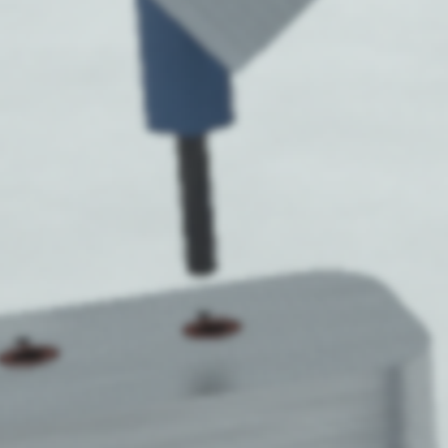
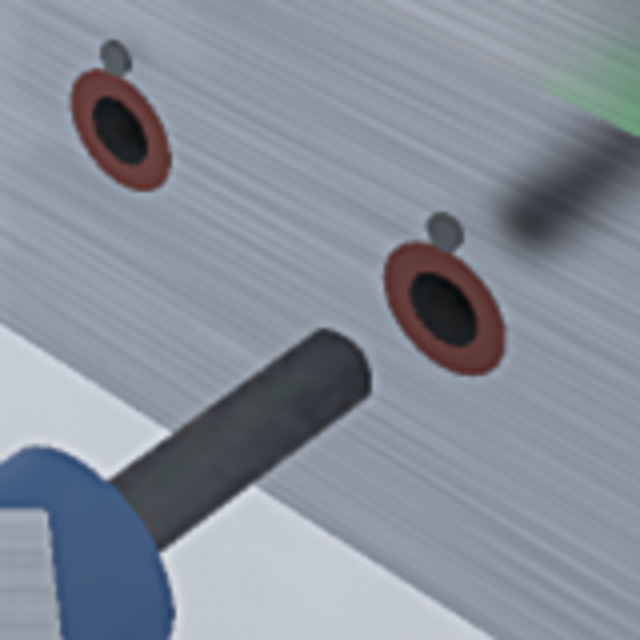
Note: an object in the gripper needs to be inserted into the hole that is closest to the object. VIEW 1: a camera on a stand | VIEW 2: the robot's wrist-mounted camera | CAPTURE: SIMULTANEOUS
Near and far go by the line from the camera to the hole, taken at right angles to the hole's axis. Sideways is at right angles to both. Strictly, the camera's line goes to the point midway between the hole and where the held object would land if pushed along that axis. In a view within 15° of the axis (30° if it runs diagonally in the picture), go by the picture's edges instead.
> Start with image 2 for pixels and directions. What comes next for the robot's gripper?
Move the object 0.08 cm toward the bottom of the picture. Then slide it straight in.
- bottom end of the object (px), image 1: (202, 273)
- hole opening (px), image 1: (212, 328)
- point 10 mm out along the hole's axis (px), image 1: (206, 247)
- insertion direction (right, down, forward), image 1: [0.06, 0.98, 0.21]
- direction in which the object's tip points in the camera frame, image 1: [0.07, 0.98, 0.19]
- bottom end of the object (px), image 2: (347, 359)
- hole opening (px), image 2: (443, 308)
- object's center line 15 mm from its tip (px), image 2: (132, 518)
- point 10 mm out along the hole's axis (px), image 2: (310, 410)
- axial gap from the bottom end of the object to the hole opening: 0.66 cm
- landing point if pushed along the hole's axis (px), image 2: (434, 294)
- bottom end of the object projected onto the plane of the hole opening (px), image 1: (206, 327)
